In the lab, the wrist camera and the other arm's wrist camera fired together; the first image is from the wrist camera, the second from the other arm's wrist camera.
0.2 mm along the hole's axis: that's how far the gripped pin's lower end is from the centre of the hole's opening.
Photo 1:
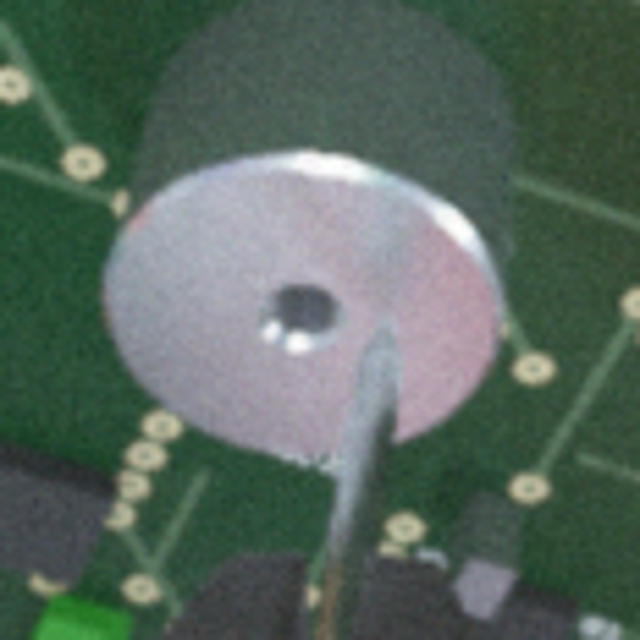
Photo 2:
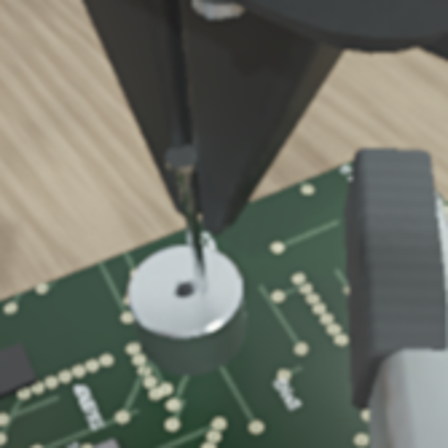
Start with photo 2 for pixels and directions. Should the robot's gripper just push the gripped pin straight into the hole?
No. Move the gripped pin 3 mm to the left and 3 mm further from the camera. Then push it straight in.
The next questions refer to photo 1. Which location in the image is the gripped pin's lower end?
(388, 313)
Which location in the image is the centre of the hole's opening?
(302, 317)
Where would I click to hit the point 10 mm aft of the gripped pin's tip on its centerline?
(359, 512)
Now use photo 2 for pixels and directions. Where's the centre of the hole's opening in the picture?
(184, 288)
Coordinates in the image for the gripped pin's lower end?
(204, 297)
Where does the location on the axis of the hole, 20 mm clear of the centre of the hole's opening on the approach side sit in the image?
(168, 198)
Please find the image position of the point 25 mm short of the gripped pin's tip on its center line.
(186, 181)
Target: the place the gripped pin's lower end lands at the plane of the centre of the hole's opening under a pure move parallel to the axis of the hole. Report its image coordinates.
(204, 298)
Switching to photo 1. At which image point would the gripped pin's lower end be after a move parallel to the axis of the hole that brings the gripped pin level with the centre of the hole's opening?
(388, 310)
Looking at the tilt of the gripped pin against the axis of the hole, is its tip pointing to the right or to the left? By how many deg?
right, 1°
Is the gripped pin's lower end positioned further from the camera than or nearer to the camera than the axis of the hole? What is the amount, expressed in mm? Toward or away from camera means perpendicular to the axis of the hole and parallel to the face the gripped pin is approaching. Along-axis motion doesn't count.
nearer, 1 mm
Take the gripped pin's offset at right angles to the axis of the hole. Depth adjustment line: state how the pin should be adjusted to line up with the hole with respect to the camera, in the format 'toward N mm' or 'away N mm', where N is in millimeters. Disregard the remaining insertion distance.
away 1 mm
